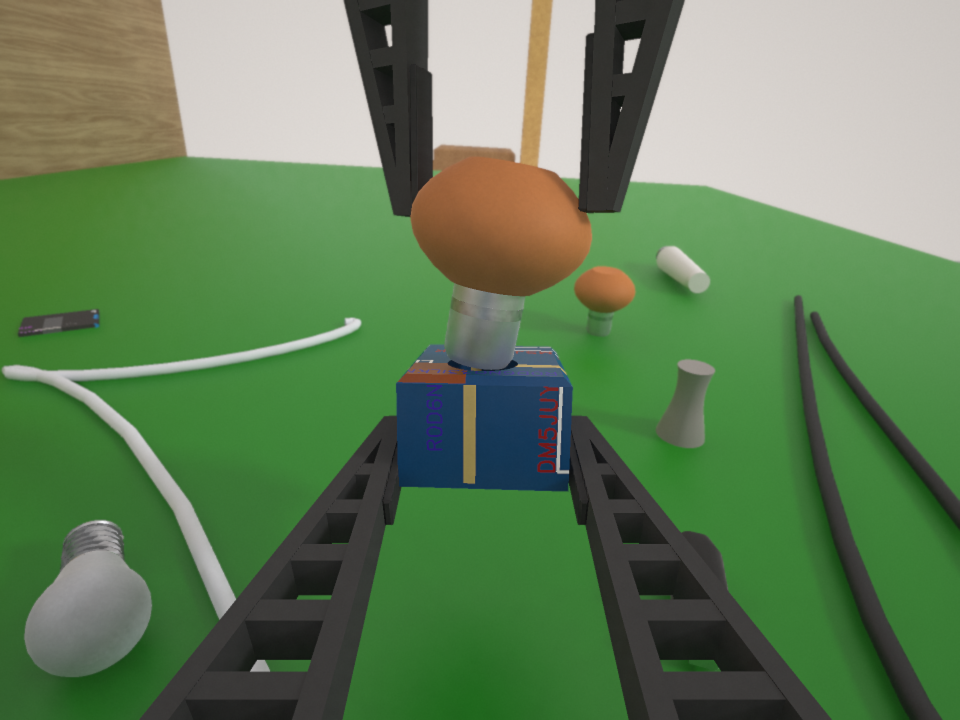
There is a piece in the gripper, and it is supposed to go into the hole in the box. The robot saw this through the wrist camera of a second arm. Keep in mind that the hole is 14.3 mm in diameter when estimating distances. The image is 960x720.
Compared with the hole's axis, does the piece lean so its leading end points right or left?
left
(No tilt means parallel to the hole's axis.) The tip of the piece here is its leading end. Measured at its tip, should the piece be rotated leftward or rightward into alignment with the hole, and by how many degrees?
Rightward, 9.5°
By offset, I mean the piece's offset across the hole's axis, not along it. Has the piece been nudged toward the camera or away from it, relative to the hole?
Toward it
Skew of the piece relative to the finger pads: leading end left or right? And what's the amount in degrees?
left, 10.7°
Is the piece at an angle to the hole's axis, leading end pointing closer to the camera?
no
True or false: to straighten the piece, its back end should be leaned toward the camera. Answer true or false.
false
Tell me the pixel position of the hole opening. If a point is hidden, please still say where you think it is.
(482, 363)
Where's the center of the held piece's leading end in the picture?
(477, 359)
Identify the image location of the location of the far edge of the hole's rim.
(482, 356)
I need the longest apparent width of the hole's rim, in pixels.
70 px
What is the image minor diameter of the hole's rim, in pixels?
15 px
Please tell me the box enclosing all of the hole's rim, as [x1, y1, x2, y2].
[447, 356, 517, 371]
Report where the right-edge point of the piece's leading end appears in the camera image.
(506, 364)
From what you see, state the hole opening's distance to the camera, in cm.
10.5 cm
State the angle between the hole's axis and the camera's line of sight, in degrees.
78.0°
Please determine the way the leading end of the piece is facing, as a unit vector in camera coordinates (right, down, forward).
[-0.18, 0.95, 0.26]
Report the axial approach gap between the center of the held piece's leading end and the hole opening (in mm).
1.3 mm
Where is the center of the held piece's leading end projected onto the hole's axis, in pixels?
(482, 357)
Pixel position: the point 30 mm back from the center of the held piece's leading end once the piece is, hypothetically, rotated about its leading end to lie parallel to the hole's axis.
(478, 201)
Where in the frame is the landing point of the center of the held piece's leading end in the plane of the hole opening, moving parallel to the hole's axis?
(477, 365)
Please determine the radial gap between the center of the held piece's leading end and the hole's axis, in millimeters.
2.5 mm
